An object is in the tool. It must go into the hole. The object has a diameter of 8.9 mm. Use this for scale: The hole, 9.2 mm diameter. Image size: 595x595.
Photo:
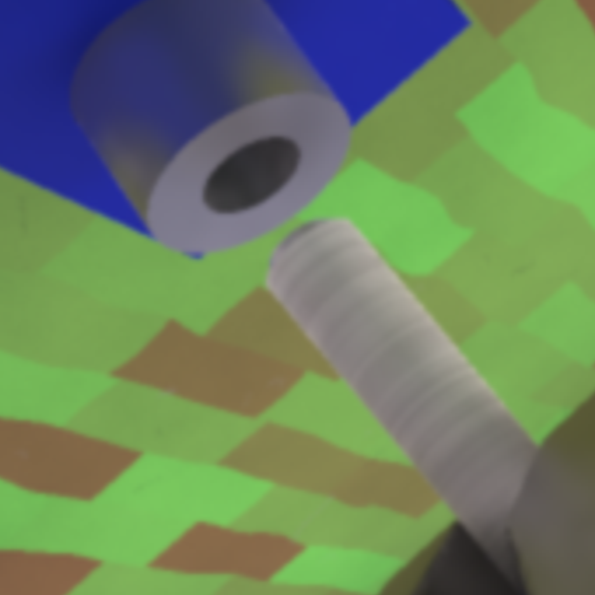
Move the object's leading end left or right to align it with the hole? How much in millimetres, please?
0 mm

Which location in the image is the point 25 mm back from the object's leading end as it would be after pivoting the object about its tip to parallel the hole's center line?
[459, 468]

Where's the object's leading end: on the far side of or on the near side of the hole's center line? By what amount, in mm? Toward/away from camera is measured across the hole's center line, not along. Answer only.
far side, 3 mm

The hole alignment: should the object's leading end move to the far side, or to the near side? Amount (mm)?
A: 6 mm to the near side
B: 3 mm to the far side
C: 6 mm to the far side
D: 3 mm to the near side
D

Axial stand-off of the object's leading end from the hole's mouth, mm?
6 mm

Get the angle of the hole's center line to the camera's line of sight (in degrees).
59°

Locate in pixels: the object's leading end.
[299, 242]

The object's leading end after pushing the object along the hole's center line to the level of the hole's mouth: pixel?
[262, 189]

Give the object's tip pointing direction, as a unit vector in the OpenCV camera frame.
[-0.64, -0.75, 0.17]

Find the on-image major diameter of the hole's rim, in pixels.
109 px

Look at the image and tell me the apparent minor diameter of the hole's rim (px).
58 px

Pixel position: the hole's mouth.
[252, 175]

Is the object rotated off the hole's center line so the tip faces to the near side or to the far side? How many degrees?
near side, 7°

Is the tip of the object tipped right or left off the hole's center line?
left

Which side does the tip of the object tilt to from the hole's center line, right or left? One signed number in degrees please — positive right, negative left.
-4

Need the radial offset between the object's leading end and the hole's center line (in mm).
3 mm
